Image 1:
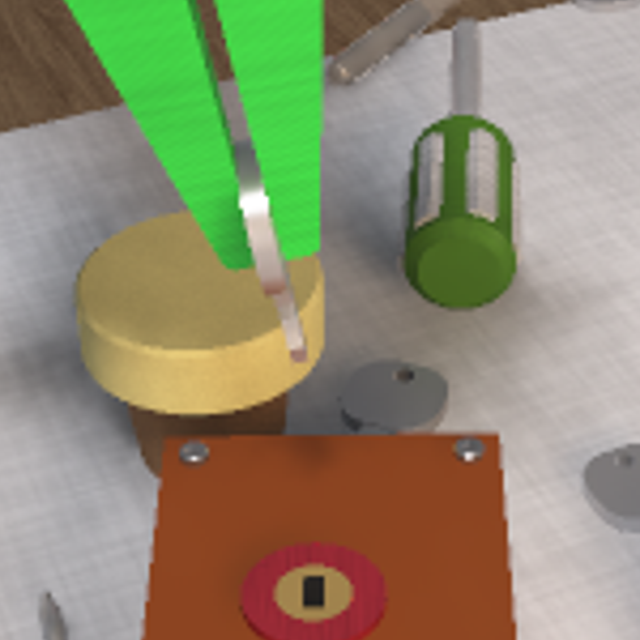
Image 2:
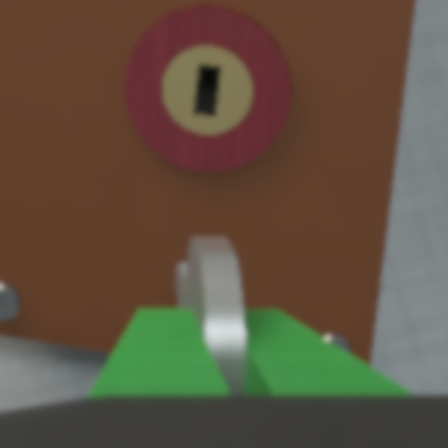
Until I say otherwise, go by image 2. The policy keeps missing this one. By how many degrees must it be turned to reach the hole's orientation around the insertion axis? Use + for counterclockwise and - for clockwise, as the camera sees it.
-6°
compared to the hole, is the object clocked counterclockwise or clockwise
counterclockwise
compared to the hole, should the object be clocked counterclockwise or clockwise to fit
clockwise
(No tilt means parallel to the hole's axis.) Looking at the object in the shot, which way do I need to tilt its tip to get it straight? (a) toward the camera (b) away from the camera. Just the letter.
a
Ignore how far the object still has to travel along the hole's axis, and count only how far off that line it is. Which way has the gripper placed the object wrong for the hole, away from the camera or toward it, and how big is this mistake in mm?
Away from the camera, 12 mm.
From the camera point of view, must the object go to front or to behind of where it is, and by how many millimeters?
To front, 12 mm
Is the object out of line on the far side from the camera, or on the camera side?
On the far side from the camera, 12 mm.
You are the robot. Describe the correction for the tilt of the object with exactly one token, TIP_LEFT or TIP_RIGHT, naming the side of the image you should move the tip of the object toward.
TIP_RIGHT
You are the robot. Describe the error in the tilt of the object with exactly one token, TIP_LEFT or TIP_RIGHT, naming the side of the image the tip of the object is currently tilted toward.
TIP_LEFT
